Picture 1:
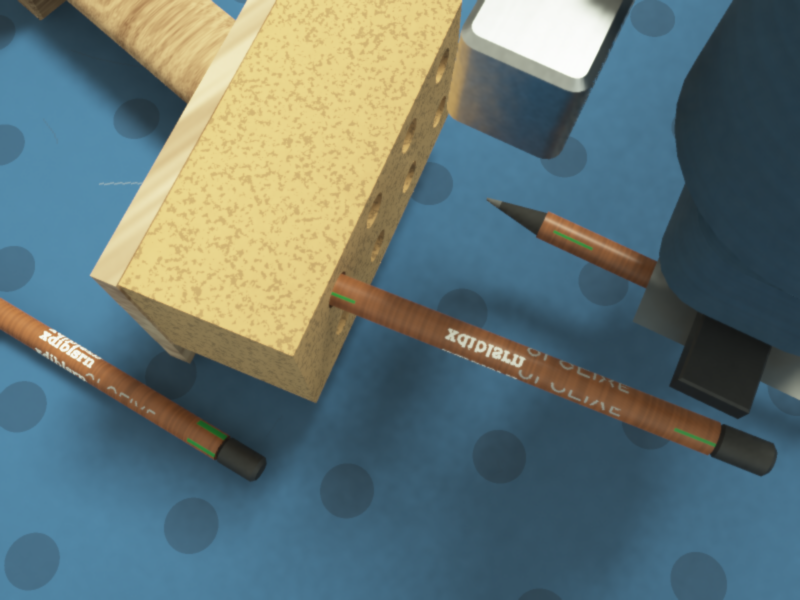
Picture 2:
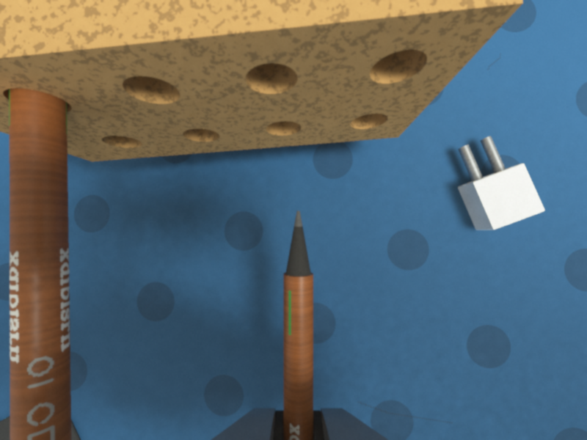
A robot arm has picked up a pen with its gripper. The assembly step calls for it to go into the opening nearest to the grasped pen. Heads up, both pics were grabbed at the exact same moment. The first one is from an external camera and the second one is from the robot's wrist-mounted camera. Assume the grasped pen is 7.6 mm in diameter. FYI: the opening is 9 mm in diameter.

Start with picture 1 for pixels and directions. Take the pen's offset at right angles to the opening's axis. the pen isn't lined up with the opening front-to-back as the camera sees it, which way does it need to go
forward, toward the camera
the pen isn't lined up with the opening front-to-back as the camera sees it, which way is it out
back, away from the camera
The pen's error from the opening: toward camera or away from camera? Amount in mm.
Away from camera, 2.2 mm.
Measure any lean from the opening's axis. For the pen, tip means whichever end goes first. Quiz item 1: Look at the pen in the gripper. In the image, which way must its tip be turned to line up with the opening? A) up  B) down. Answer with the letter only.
B
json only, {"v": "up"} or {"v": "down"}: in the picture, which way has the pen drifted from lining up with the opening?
{"v": "up"}
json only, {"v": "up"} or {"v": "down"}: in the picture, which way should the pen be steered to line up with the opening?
{"v": "down"}
